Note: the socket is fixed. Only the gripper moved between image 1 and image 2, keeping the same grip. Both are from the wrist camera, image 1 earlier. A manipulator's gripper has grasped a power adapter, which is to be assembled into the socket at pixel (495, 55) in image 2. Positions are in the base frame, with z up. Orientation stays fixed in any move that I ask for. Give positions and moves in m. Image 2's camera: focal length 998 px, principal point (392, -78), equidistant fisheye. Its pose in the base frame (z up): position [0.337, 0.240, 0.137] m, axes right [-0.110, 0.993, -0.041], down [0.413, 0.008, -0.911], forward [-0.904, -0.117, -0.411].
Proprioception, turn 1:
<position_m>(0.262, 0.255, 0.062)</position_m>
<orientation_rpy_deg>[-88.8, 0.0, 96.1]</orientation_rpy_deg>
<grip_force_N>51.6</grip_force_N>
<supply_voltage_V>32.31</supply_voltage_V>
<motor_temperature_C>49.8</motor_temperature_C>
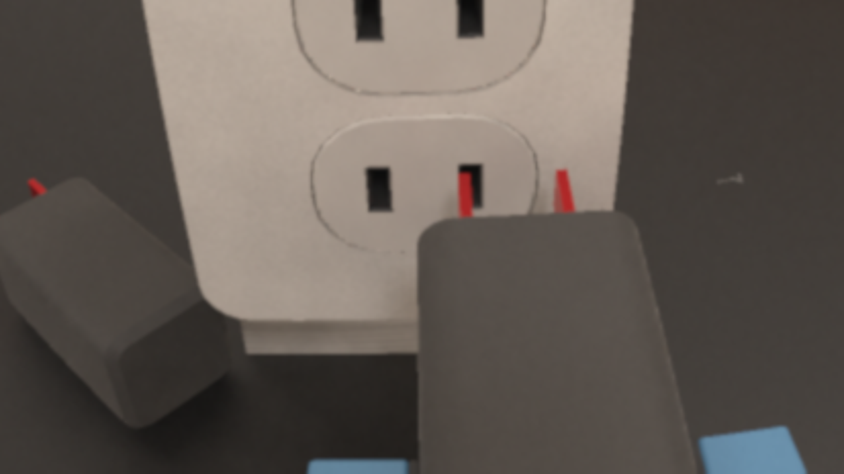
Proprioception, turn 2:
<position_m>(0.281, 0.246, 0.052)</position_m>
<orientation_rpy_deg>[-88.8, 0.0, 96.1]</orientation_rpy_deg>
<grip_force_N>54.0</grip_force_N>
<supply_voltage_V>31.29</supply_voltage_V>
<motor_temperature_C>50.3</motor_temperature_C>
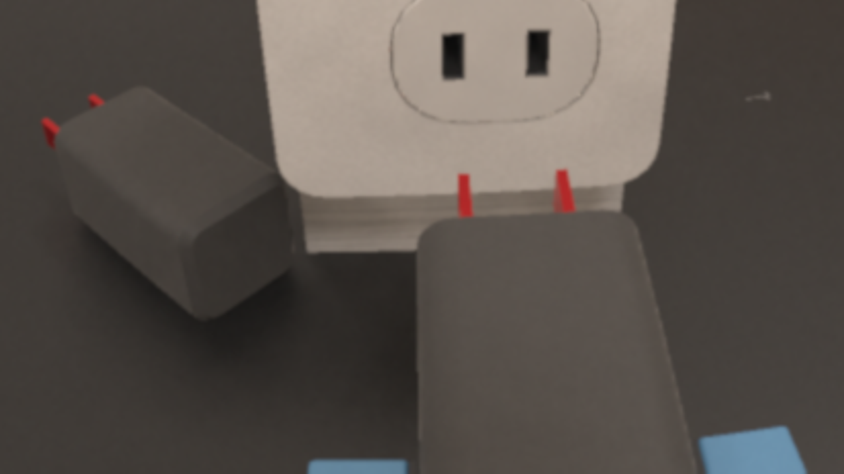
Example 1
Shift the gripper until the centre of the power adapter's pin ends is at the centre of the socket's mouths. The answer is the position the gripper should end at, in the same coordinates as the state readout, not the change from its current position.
(0.256, 0.243, 0.057)
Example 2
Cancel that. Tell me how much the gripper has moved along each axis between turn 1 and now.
(0.019, -0.009, -0.010)
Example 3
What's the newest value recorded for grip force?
54.0 N
